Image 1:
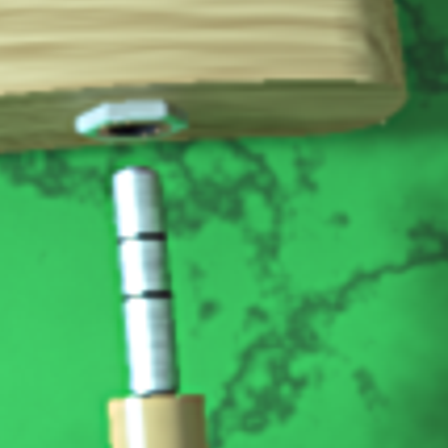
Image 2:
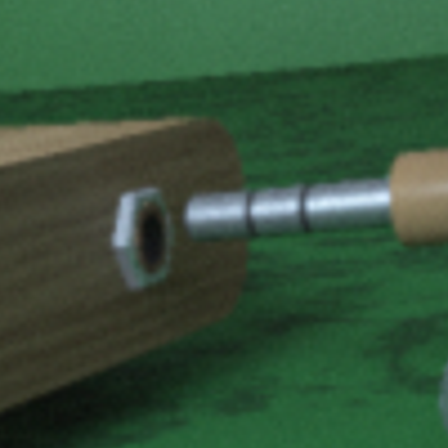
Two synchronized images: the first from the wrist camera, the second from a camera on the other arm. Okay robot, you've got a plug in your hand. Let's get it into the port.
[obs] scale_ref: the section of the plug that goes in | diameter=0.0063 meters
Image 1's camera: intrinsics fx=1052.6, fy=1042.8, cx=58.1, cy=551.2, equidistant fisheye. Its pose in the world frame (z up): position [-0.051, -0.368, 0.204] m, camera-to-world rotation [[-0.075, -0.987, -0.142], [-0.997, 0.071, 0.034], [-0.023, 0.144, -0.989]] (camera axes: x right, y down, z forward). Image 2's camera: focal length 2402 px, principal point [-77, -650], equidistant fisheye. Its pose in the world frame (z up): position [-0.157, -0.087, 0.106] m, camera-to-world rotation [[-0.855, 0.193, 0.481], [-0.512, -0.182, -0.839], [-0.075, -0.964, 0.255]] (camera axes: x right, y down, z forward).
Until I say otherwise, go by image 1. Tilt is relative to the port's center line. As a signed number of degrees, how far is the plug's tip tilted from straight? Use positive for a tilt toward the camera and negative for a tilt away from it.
-2°

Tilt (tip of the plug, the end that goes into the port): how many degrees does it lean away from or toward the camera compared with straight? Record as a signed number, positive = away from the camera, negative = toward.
2°

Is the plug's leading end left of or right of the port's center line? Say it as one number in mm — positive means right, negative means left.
-0.2

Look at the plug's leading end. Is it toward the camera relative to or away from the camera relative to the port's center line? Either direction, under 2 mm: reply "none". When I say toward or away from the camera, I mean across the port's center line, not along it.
Toward

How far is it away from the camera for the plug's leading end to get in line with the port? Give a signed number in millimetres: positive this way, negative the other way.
2.5

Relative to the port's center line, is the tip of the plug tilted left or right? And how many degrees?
1° left
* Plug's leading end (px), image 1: [135, 170]
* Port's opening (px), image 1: [134, 130]
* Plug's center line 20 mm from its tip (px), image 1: [149, 320]
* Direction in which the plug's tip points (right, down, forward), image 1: [-0.08, -0.99, -0.11]
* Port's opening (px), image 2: [151, 238]
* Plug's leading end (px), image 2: [191, 219]
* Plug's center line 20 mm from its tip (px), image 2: [333, 207]
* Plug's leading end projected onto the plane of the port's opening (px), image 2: [149, 220]
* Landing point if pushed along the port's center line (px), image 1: [131, 125]
